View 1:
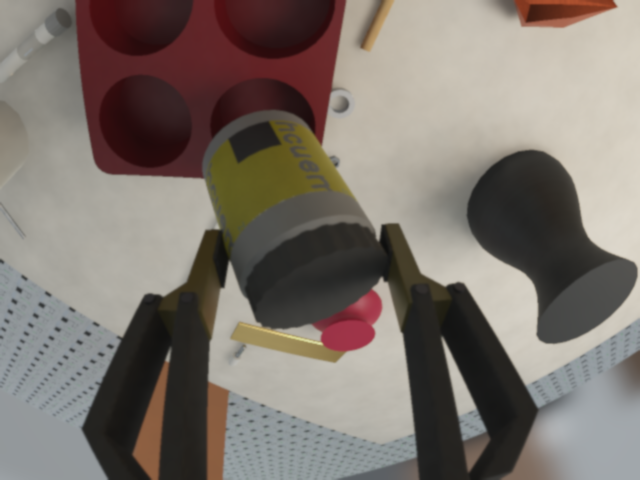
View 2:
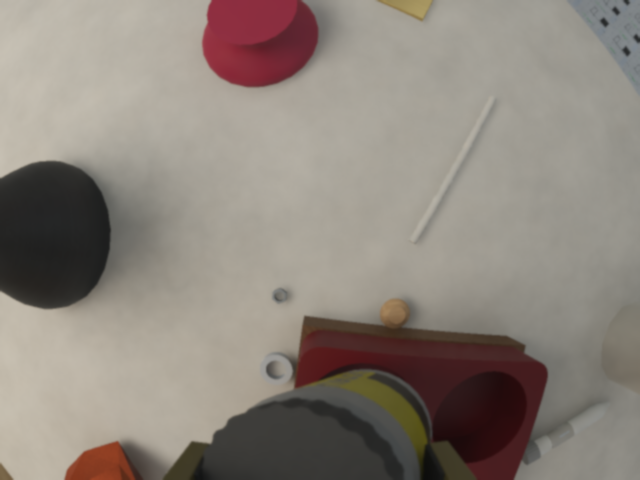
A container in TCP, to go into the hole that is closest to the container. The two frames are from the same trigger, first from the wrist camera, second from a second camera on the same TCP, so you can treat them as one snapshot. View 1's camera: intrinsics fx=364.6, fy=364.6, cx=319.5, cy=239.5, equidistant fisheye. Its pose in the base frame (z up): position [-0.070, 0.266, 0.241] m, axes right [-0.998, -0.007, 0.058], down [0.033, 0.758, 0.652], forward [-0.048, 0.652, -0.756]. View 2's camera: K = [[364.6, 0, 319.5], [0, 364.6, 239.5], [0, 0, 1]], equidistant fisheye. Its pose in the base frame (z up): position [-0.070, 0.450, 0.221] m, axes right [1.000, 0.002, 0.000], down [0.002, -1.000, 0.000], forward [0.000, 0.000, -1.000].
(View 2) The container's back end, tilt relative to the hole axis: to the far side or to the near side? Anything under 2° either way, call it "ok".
near side
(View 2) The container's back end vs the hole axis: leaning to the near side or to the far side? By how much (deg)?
near side, 19°
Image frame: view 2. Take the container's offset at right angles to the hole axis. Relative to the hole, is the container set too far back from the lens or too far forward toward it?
Too far forward toward the lens, 5.1 mm.
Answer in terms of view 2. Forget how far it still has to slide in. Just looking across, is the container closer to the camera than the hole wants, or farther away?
closer
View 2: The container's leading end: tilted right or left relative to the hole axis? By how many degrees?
right, 16°
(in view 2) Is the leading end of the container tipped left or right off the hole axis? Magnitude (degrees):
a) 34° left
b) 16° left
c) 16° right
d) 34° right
c
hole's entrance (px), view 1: (262,128)
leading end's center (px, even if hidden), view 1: (258,157)
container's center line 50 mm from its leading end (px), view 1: (290,225)
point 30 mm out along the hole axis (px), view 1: (258,150)
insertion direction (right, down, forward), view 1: [-0.06, -0.65, 0.76]
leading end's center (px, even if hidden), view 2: (366,431)
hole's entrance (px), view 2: (359,415)
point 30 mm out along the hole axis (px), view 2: (366,443)
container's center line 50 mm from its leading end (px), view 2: (333,465)
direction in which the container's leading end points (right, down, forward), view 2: [0.35, 0.24, 0.91]
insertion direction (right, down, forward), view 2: [0.00, 0.00, 1.00]
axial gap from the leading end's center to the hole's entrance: 27.4 mm
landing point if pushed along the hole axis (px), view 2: (360,407)
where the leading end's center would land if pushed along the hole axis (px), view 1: (262,136)
